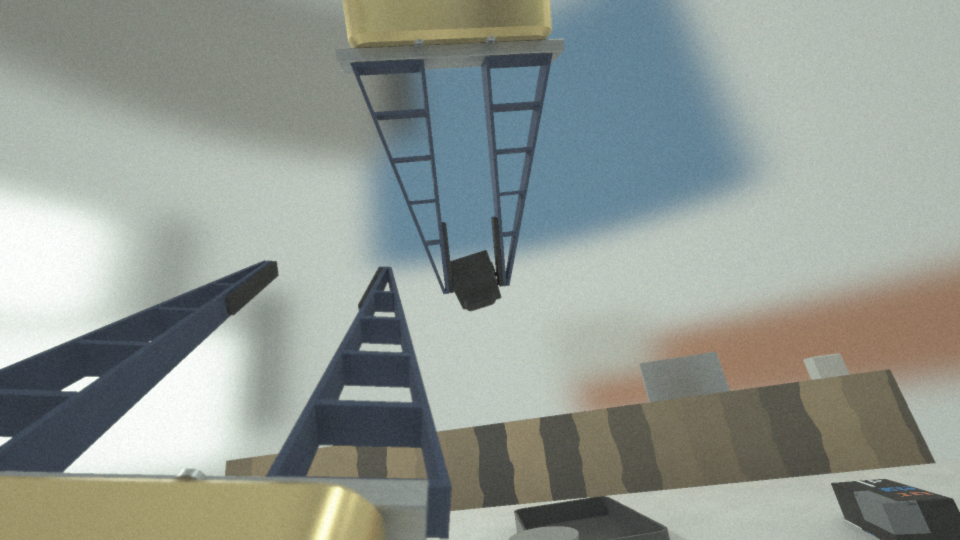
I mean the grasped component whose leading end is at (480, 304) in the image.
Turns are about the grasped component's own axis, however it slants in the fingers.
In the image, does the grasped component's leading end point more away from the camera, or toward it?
toward
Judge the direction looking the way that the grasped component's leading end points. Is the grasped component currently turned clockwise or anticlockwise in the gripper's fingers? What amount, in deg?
clockwise, 16°
